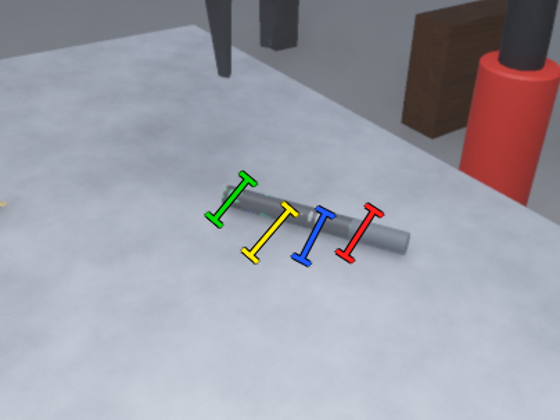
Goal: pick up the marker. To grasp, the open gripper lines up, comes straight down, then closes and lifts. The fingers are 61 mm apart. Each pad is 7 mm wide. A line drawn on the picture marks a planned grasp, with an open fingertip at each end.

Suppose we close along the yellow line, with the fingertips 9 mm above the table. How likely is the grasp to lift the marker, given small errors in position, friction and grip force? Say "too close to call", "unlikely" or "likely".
unlikely
